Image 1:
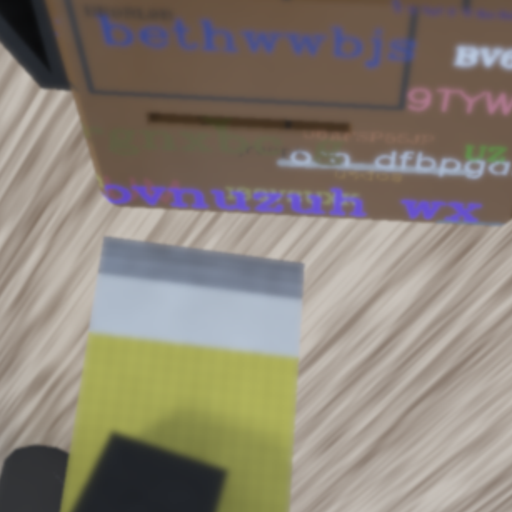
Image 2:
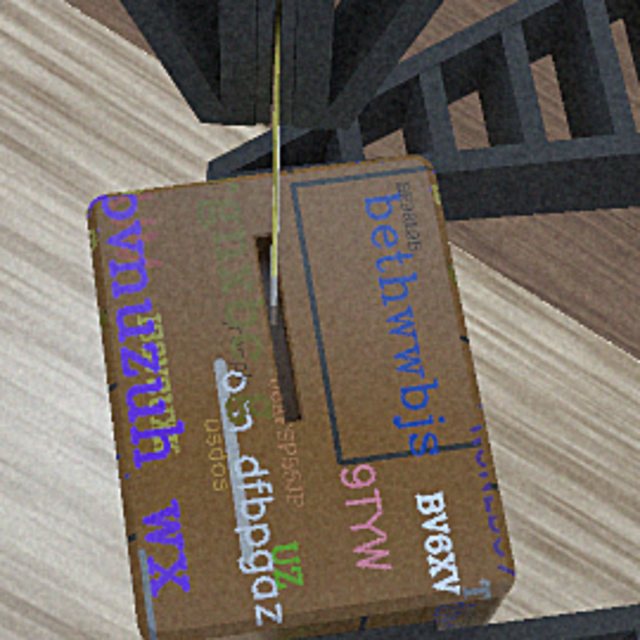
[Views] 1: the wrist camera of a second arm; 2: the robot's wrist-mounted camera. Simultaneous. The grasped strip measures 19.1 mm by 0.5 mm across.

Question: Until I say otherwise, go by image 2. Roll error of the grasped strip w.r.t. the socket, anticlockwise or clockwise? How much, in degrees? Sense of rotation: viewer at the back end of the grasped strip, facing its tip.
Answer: 9° clockwise
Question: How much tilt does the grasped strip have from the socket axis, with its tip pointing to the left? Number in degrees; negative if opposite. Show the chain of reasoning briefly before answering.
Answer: Tip at (275, 228)
30 mm back along its center line: (277, 37)
If it were straight, that would be at (277, 37)
The difference has a component of 0.0 px to the right
At about 13.76 px/mm, that's 0.0 / 13.76 = 0.0 mm
Its back end leans asin(0.0 / 30) = 0° that way
Answer: 0
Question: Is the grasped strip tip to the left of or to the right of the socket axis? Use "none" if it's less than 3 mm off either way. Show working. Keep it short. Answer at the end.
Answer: Tip at (275, 228), socket at (277, 326)
Gap along the axis ≈ 15.2 mm
Pushed straight in, it lands at (274, 298)
Its miss has a component of 3.8 px to the left
Scale that way ≈ 9.95 px/mm
Offset = 3.8 / 9.95 = 0.4 mm
Answer: none
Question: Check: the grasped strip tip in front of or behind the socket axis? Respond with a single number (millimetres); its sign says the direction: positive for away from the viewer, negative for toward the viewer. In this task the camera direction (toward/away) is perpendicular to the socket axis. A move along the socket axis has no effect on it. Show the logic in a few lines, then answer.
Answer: Image 2: tip at (275, 228), socket at (277, 326)
Image 1: tip at (205, 251), socket at (249, 124)
Let g be the gap along the axis, d the offset away from image 2's camera, and s the offset to the right in image 2
s ≈ -0.4 mm
In image 2 it looks 8.9 mm out along the axis: 0.4 g + 0.92 d = 8.9
In image 1 it looks 12.3 mm out along the axis: 0.8 g - 0.04 d - 0.6 s = 12.3
Solving: g = 15.2 mm, d = 3.1 mm
Answer: 3.1
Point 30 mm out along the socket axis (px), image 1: (224, 395)
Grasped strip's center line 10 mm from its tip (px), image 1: (195, 345)
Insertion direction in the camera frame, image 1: [0.04, -0.90, 0.44]
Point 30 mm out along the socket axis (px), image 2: (280, 178)
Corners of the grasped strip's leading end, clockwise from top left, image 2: (274, 139), (279, 139), (276, 321), (271, 321)
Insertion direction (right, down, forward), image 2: [-0.01, 0.31, 0.95]
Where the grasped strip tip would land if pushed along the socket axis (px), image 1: (219, 122)
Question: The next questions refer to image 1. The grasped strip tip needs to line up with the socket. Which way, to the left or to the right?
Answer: Right
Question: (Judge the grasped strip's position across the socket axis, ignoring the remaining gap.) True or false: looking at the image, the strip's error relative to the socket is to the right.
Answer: False
